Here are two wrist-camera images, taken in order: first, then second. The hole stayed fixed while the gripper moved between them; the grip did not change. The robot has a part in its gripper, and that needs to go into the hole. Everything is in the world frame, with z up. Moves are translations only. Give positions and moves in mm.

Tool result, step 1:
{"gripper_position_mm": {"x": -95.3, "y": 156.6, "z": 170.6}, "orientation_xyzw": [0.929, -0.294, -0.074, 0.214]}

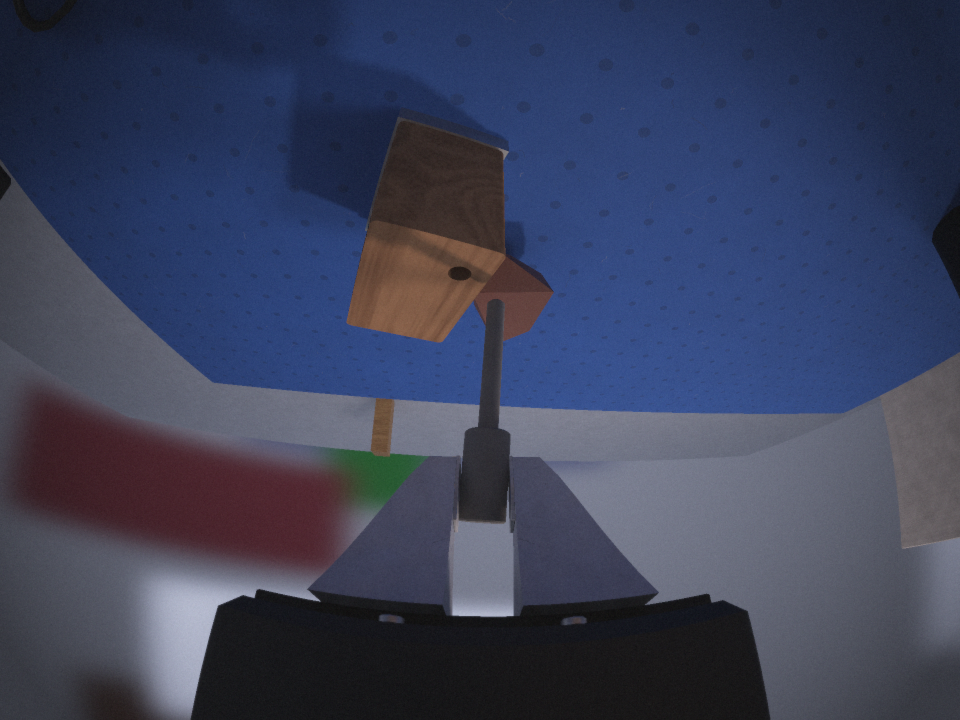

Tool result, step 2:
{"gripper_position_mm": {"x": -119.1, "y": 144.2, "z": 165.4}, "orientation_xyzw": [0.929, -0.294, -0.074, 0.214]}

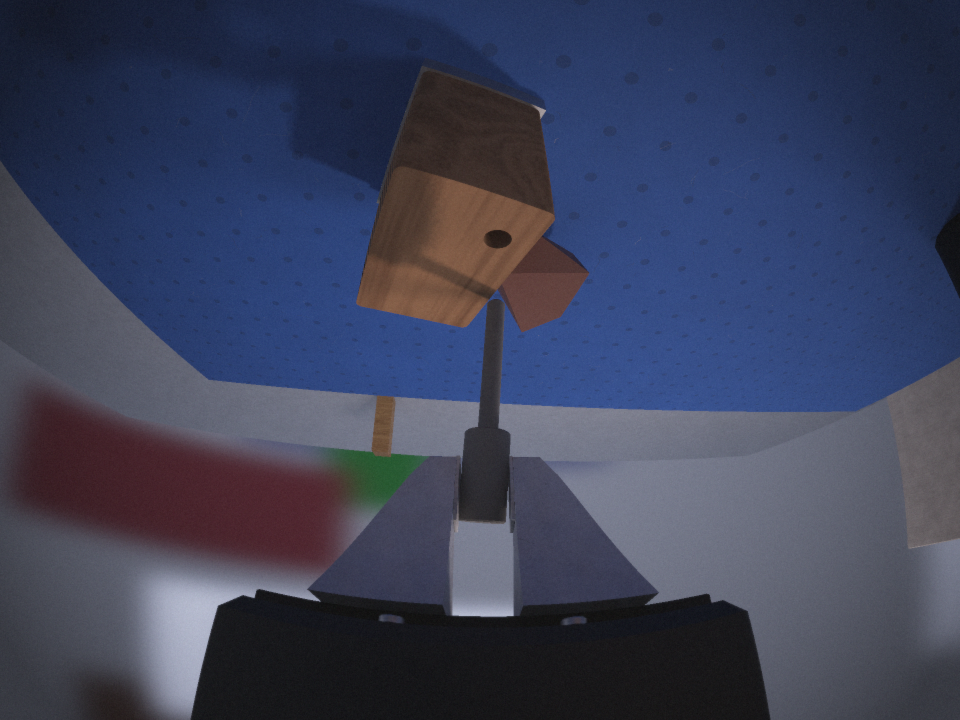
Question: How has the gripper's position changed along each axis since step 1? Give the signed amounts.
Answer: {"x": -23.8, "y": -12.4, "z": -5.2}
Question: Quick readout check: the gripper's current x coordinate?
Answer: -119.1
